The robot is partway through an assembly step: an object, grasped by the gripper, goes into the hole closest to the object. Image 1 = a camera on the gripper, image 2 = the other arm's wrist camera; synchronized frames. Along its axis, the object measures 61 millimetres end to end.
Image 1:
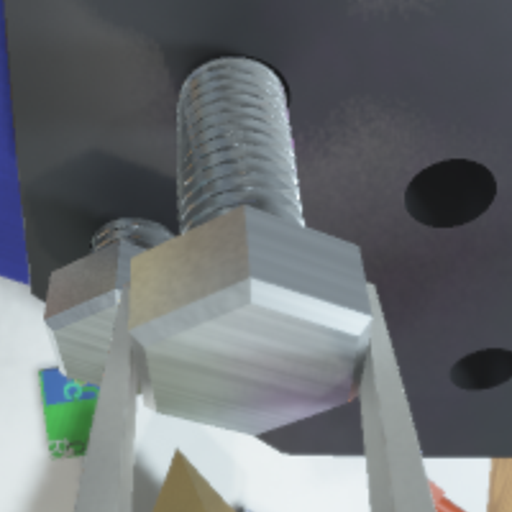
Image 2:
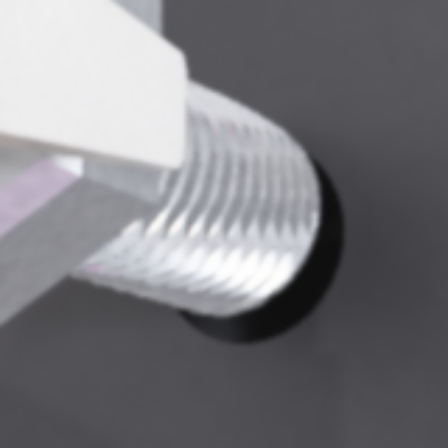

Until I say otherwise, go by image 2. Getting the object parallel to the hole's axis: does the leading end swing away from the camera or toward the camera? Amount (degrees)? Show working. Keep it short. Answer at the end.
If it were straight, the object would be seen about 29° from end-on
It's seen about 27° from end-on
Its back end leans 29 - 27 = 2° toward the camera, so its leading end points away from the camera
Answer: Toward, 2°

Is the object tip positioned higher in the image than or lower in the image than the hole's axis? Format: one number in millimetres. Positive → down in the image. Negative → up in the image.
-1.7

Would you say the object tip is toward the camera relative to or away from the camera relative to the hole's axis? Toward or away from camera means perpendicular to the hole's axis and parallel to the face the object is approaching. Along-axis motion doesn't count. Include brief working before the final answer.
Image 2: leading end at [230, 214], hole at [250, 240]
Image 1: leading end at [231, 98], hole at [236, 99]
Let g be the gap along the axis, d the offset away from image 2's camera, and s the offset downward in image 2
s ≈ -1.7 mm
In image 2 it looks 2.7 mm out along the axis: 0.48 g + 0.88 d + 0.01 s = 2.7
In image 1 it looks -0.2 mm out along the axis: 0.6 g - 0.32 d + 0.73 s = -0.2
Solving: g = 2.6 mm, d = 1.7 mm
Answer: Away
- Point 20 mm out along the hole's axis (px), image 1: [238, 170]
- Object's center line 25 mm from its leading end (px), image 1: [238, 191]
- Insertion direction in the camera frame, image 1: [0.00, -0.75, 0.66]
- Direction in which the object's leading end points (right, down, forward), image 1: [-0.04, -0.75, 0.66]
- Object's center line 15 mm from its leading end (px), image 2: [161, 187]
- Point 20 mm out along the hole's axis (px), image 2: [151, 205]
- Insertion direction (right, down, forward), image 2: [0.30, 0.31, 0.90]
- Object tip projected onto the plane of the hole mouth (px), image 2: [242, 218]
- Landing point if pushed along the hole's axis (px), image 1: [231, 90]
